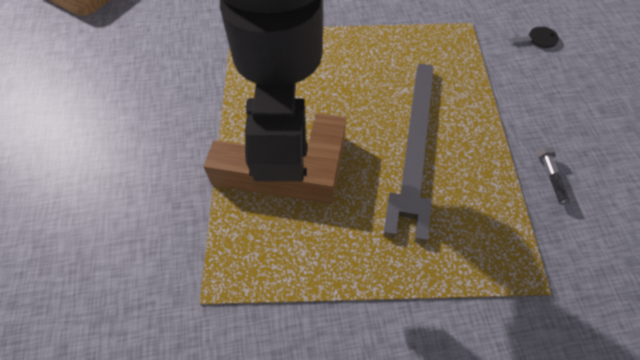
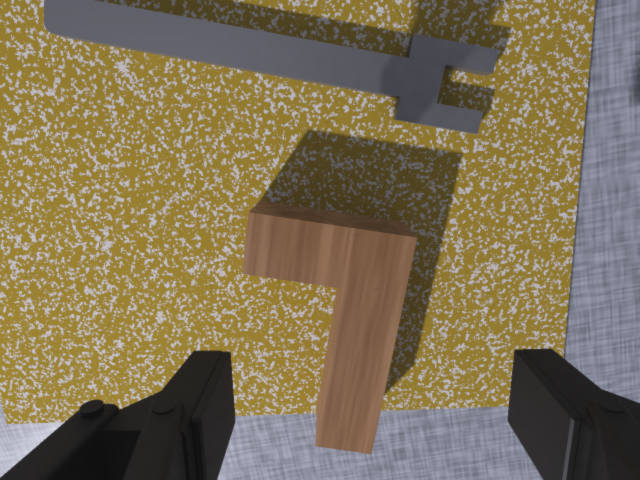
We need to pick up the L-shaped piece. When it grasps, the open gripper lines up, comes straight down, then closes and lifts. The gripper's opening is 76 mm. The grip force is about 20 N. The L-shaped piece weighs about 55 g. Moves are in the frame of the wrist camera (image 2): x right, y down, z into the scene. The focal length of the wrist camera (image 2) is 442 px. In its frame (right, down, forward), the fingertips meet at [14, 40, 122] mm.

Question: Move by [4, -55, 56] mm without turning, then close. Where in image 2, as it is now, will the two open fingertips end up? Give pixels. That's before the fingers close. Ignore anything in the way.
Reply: [271, 204] and [460, 202]

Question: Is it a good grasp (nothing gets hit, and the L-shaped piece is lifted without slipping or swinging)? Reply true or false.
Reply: false

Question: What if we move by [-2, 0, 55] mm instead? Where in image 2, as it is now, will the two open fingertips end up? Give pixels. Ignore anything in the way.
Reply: [255, 341] and [445, 340]

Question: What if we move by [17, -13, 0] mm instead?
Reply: [295, 339] and [572, 337]
